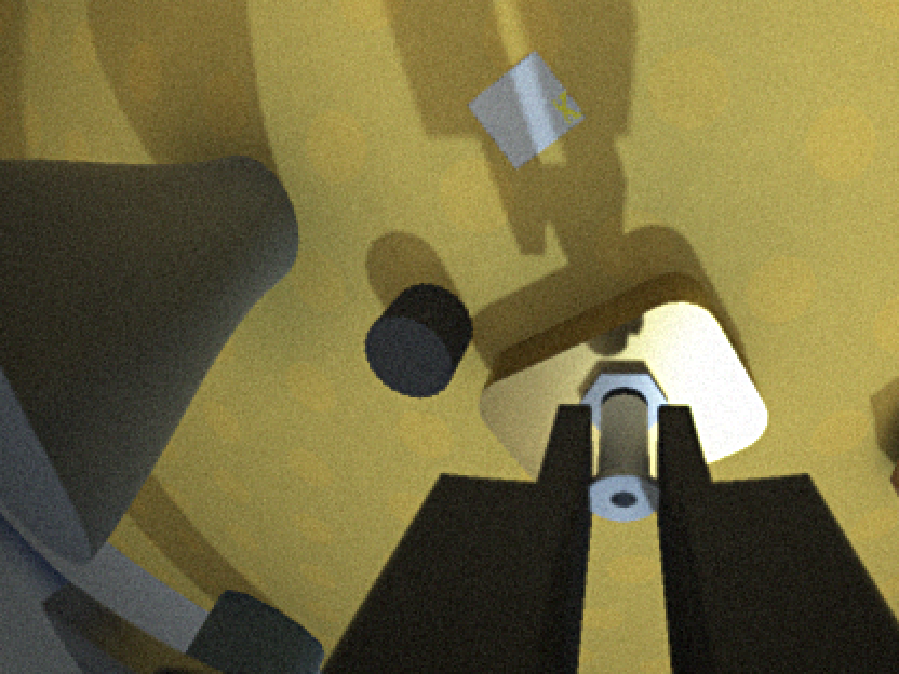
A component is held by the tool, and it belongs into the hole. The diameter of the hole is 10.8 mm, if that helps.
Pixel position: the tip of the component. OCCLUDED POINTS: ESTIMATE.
[624, 412]
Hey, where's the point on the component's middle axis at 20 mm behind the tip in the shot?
[623, 481]
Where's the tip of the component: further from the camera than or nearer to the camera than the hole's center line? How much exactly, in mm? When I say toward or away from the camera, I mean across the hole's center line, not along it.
Nearer, 6.9 mm
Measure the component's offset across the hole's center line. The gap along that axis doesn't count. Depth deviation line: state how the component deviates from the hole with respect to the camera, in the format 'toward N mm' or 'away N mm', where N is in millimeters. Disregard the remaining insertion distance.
toward 6.9 mm
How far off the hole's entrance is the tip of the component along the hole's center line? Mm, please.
11.3 mm
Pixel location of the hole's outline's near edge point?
[624, 388]
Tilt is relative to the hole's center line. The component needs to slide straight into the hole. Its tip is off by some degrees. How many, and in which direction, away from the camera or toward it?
3.8 degrees, toward the camera.
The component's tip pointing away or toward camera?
toward
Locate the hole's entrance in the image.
[624, 406]
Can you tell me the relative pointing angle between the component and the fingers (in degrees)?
16.0°
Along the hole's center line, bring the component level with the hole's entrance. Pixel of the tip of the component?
[624, 382]
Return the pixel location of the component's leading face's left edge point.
[600, 411]
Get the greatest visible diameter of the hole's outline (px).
46 px
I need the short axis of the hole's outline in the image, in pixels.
35 px
